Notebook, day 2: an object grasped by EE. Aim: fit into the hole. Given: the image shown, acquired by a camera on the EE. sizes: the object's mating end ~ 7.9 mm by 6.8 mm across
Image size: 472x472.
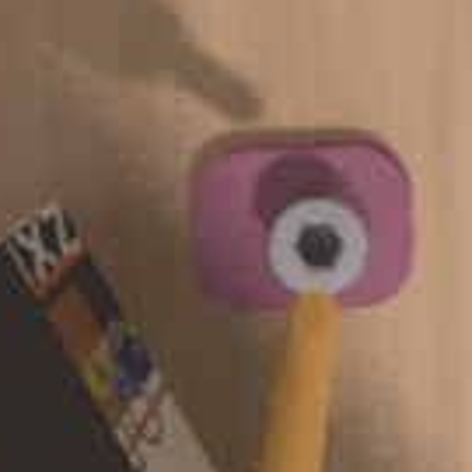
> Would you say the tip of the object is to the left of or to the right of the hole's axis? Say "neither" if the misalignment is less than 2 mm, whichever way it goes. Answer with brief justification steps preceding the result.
Tip at x=314, y=309, hole at x=317, y=248
Gap along the axis ≈ 24.3 mm
Pushed straight in, it lands at x=333, y=248
Its miss has a component of 15.4 px to the right
Scale that way ≈ 5.68 px/mm
Offset = 15.4 / 5.68 = 2.7 mm
So: right

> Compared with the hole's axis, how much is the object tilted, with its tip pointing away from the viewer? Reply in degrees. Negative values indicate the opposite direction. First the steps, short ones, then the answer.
If it were straight, the object would be seen about 25° from end-on
It's seen about 37° from end-on
Its rear end leans 37 - 25 = 12° away from the viewer, so its tip points toward the viewer
So: -12

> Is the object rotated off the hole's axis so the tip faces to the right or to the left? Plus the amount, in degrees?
left, 5°
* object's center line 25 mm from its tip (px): x=291, y=441
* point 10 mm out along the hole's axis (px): x=309, y=271
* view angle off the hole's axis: 22°
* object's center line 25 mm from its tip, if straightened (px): x=286, y=400
